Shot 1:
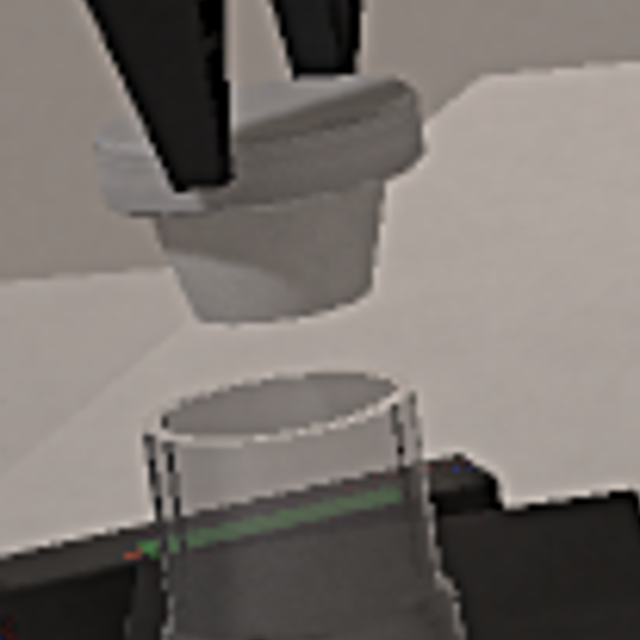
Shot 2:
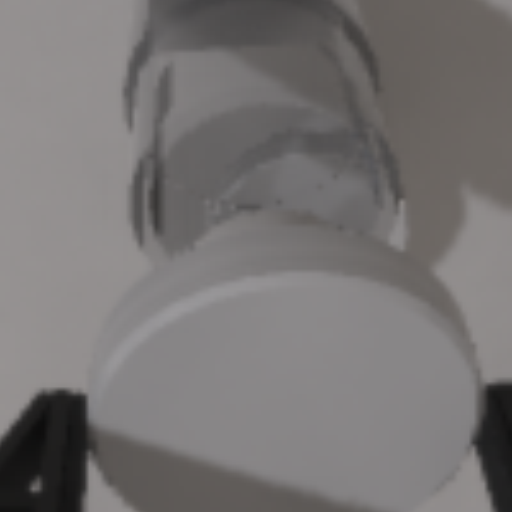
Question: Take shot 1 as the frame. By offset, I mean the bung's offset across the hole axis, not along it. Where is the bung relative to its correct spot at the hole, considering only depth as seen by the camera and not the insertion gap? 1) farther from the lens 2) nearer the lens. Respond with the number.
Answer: 2

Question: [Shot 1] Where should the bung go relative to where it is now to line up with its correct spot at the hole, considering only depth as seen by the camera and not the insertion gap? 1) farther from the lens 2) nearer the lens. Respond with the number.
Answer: 1

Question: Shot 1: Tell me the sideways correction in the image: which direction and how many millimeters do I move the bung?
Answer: Left, 3 mm

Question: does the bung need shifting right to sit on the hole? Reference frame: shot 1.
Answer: no
